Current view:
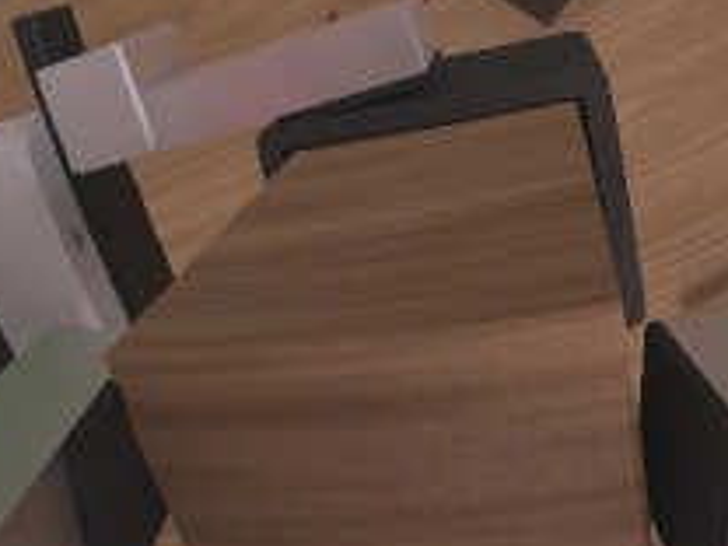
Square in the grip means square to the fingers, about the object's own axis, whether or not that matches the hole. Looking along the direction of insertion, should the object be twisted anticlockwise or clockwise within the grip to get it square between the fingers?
clockwise

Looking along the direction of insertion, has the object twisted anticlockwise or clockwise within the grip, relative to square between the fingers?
anticlockwise

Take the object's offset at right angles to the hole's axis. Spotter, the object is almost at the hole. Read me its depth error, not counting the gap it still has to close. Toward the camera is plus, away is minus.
+2.1 mm

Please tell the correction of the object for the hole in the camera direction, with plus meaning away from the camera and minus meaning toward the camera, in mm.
+2.1 mm
